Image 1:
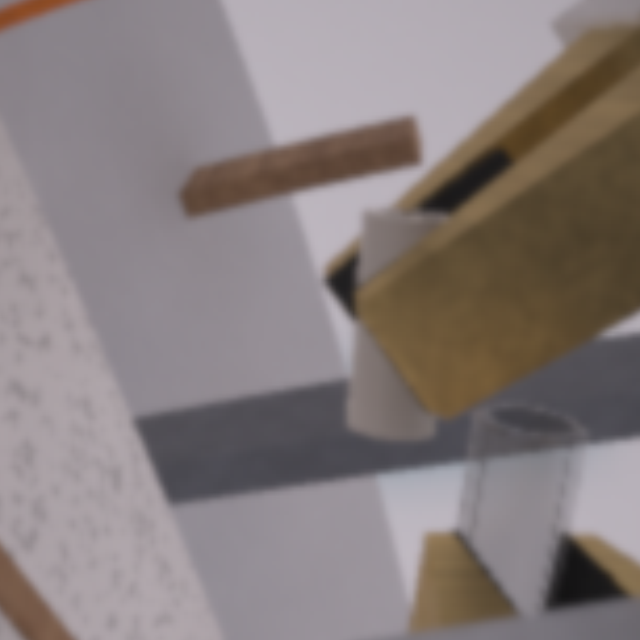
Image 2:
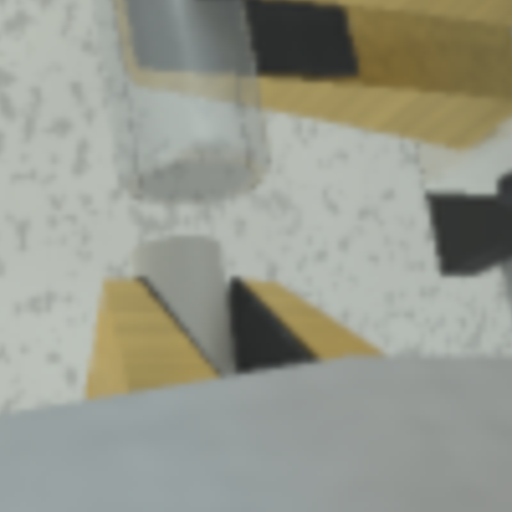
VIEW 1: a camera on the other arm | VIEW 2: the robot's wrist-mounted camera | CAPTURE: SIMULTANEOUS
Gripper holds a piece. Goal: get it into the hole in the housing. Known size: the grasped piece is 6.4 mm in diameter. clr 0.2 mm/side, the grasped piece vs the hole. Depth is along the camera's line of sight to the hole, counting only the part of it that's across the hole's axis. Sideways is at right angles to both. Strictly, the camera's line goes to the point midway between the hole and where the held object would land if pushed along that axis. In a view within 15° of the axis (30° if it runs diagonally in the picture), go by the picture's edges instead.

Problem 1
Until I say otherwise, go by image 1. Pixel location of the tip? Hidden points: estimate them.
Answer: [390, 426]
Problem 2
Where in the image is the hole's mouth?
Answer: [532, 420]
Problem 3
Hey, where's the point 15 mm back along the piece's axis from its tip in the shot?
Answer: [409, 216]
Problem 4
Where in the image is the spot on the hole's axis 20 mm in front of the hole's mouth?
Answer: [562, 162]
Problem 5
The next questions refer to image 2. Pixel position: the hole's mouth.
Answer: [196, 181]
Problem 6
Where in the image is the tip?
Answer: [175, 249]
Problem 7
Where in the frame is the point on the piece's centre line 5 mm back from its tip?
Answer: [183, 321]
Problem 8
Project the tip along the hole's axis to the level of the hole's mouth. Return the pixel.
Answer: [175, 247]
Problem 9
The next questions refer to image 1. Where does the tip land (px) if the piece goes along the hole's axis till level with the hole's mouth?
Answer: [390, 428]
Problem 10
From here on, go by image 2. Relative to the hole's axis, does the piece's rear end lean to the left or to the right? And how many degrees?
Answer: 0°
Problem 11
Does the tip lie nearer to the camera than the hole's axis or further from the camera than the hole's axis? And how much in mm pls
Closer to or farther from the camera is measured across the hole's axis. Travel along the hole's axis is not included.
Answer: Further, 13.1 mm
